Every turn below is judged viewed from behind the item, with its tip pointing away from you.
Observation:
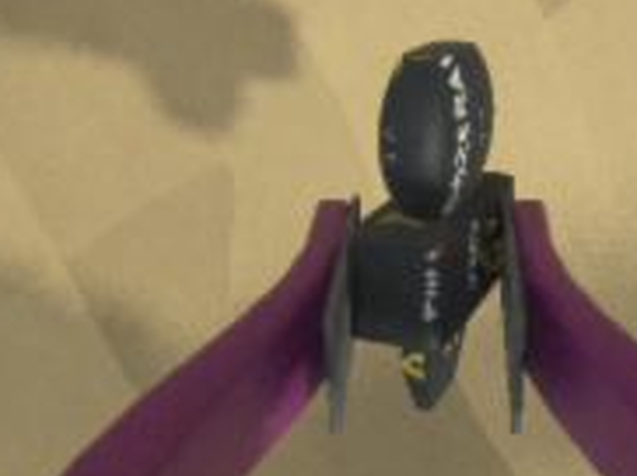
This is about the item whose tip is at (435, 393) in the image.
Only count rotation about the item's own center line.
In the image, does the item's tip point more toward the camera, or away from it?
Away
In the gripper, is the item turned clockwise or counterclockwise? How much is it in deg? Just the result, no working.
17 degrees clockwise
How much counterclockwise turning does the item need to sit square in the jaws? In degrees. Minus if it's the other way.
17
